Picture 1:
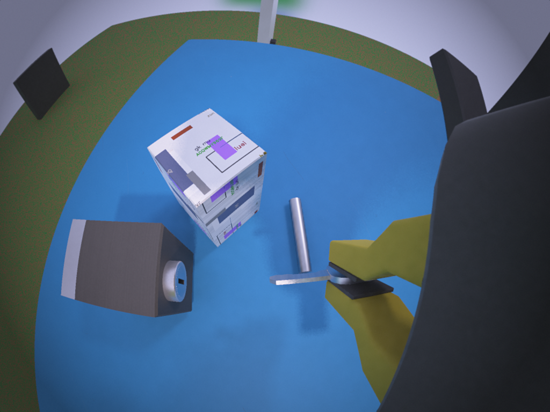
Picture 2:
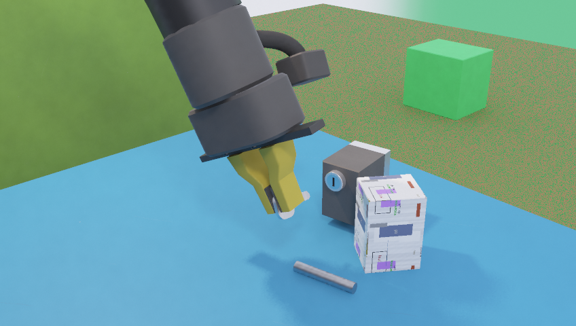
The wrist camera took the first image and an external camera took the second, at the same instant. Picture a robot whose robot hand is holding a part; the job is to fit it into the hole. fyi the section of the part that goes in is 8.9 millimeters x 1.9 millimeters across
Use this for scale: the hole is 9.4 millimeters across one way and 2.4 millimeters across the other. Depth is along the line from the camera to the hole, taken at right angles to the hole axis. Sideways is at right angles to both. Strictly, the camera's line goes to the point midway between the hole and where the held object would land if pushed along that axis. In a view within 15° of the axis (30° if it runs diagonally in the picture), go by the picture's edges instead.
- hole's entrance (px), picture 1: [181, 281]
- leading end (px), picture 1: [269, 279]
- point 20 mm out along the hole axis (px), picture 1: [222, 283]
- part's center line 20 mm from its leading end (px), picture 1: [314, 275]
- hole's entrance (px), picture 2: [333, 182]
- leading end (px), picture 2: [308, 195]
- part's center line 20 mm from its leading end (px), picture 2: [295, 200]
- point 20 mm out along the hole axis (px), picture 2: [321, 190]
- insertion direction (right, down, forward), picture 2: [0.60, -0.35, 0.72]
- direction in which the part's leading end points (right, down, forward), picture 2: [0.58, -0.17, 0.80]
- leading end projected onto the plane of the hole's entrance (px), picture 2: [334, 177]
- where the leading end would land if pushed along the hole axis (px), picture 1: [178, 277]
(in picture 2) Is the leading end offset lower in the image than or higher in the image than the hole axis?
higher
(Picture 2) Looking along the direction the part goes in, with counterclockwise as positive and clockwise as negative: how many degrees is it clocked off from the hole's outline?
25.5°
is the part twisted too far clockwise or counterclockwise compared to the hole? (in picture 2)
counterclockwise
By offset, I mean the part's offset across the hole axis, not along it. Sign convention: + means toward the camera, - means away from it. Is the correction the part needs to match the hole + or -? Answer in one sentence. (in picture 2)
The correction is -.
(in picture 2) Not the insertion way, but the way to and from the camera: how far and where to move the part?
4.2 mm farther from the camera
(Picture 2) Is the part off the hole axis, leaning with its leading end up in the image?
no
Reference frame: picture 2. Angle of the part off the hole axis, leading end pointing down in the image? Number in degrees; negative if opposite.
7.6
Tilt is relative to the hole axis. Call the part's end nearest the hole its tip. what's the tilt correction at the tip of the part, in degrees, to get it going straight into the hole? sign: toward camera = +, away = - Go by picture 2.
+8.8°
